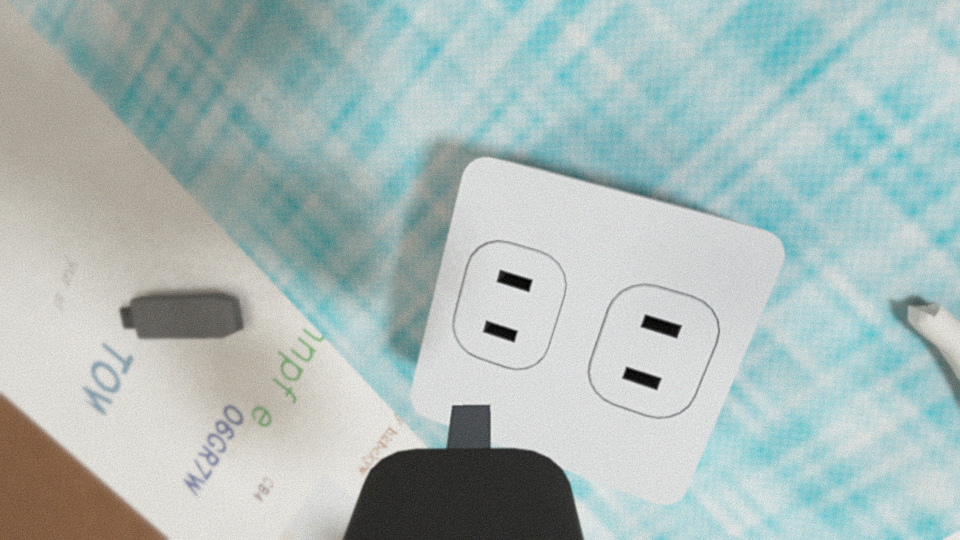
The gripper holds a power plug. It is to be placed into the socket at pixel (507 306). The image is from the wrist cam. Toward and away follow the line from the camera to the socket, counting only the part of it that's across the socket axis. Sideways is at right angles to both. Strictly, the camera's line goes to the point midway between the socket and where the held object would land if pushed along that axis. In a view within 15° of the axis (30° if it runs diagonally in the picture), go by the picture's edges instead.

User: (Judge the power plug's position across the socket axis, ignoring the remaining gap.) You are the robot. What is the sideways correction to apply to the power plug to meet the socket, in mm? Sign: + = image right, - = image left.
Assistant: -7.3 mm
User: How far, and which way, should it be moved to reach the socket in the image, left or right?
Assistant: 7.3 mm left
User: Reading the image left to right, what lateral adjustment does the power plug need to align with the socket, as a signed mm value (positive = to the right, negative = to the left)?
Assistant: -7.3 mm
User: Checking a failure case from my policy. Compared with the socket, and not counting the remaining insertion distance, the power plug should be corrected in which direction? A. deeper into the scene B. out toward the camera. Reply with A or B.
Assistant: B
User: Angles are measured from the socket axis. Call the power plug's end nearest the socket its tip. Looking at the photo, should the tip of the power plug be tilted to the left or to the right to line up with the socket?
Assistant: To the right.
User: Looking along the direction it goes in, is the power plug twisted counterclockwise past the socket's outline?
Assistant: Yes.
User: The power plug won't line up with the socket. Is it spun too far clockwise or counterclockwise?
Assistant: It's spun 15° too far counterclockwise.
